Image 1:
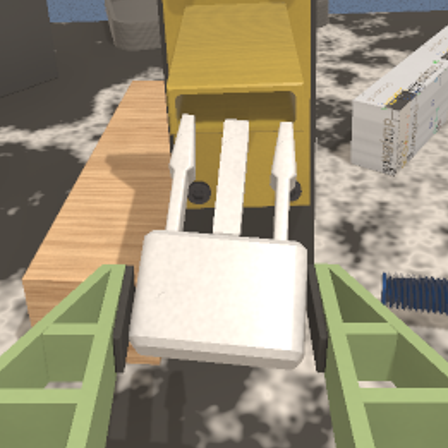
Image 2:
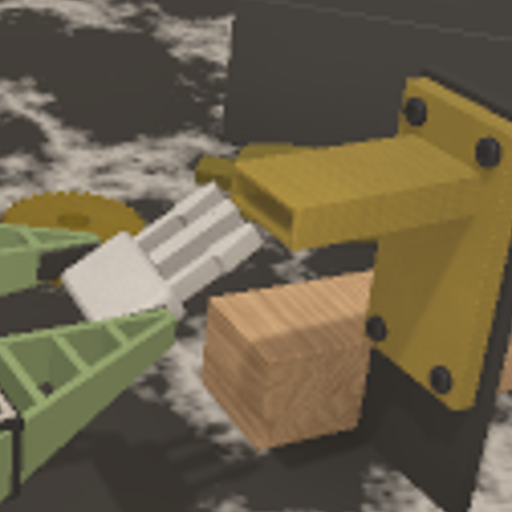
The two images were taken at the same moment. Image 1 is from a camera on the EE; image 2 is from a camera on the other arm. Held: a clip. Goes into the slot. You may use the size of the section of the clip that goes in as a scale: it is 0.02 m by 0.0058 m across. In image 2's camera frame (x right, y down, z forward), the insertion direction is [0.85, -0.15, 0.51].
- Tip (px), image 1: (237, 126)
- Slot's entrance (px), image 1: (235, 110)
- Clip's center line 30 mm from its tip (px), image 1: (219, 310)
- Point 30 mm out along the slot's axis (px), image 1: (235, 207)
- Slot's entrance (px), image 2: (262, 206)
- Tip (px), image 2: (237, 212)
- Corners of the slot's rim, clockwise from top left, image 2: (236, 170), (293, 212), (289, 243), (233, 199)
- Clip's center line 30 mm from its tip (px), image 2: (114, 299)
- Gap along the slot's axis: 6.0 mm
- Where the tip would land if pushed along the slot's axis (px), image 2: (262, 207)
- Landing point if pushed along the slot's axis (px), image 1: (237, 111)

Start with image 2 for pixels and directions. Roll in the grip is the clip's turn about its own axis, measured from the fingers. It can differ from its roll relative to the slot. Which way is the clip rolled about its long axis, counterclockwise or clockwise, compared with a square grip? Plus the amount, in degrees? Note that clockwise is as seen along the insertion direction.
Counterclockwise, 1.2°

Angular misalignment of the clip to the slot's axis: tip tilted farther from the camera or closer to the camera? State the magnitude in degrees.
Closer, 23.9°

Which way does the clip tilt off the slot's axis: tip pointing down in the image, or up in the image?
Up

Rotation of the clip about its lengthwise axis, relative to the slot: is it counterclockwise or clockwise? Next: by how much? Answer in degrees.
Clockwise, 3.5°

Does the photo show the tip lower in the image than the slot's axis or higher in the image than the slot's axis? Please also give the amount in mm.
Lower, 0.3 mm
